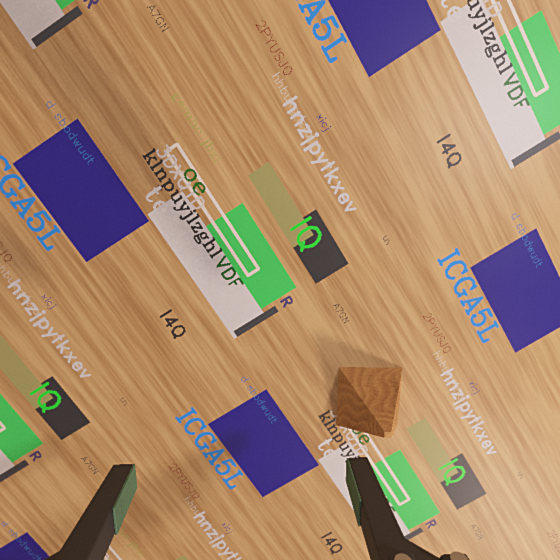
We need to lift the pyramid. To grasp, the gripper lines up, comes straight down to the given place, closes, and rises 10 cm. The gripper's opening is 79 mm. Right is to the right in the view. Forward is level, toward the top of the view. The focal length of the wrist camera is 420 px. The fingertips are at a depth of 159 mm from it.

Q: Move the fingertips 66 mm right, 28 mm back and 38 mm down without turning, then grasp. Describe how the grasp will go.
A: The fingers miss it, and close on air.

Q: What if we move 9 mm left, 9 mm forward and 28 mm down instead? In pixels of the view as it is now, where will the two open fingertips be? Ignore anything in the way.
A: (133, 415) and (314, 410)

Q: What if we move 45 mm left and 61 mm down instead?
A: (82, 398) and (237, 394)

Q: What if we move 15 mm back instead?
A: (139, 510) and (344, 503)
